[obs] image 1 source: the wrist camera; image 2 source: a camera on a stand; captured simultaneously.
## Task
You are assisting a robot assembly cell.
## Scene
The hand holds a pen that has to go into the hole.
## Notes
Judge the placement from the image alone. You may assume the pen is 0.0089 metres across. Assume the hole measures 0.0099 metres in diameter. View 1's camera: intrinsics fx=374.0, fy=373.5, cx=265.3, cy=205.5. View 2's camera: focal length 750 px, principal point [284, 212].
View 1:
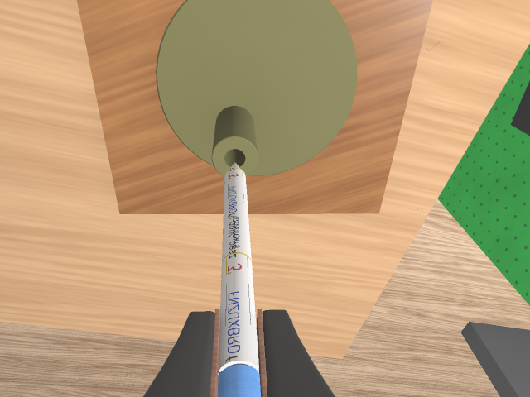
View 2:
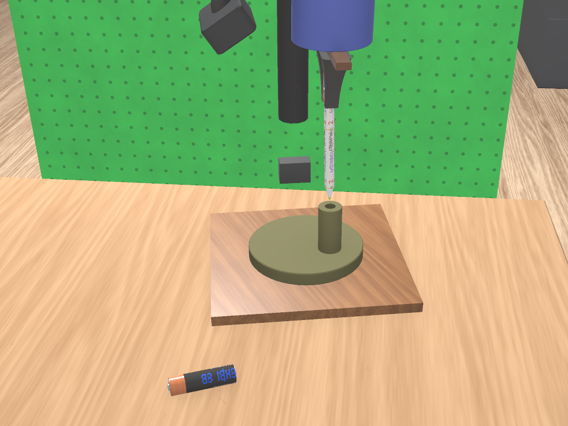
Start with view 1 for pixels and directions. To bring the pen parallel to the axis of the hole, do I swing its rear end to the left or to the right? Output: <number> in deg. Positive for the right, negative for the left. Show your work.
Leading end at [234, 163]
50 mm back along its center line: [236, 226]
If it were straight, that would be at [234, 228]
The difference has a component of 1.3 px to the right
At about 2.93 px/mm, that's 1.3 / 2.93 = 0.4 mm
Its rear end leans asin(0.4 / 50) = 0° that way
=> 0

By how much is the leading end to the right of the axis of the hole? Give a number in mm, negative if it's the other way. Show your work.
Leading end at [234, 163], hole at [234, 158]
Gap along the axis ≈ 6.4 mm
Pushed straight in, it lands at [234, 157]
Its miss has a component of 0.0 px to the left
Scale that way ≈ 2.14 px/mm
Offset = 0.0 / 2.14 = 0.0 mm
=> 0.0

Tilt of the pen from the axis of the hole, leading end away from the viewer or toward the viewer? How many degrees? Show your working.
If it were straight, the pen would be seen about 26° from end-on
It's seen about 25° from end-on
Its rear end leans 26 - 25 = 1° toward the viewer, so its leading end points away from the viewer
=> 1° away

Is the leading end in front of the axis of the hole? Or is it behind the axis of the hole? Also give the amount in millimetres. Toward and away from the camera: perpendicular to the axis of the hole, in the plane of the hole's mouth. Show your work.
View 1: leading end at [234, 163], hole at [234, 158]
View 2: leading end at [329, 200], hole at [330, 206]
Let g be the gap along the axis, d the offset away from view 1's camera, and s the offset to the right in view 1
s ≈ 0.0 mm
In view 1 it looks 2.1 mm out along the axis: 0.43 g + 0.9 d = 2.1
In view 2 it looks 5.6 mm out along the axis: 0.88 g + 0.07 d + 0.47 s = 5.6
Solving: g = 6.4 mm, d = -0.7 mm
=> 0.7 mm in front

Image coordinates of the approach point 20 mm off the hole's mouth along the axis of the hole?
[234, 179]

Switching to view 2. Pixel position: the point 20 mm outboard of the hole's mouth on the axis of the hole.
[330, 186]

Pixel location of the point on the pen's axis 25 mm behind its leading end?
[329, 175]

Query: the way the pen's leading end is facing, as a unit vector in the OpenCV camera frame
[0.03, 0.88, 0.47]

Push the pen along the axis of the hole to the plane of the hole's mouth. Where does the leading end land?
[329, 206]
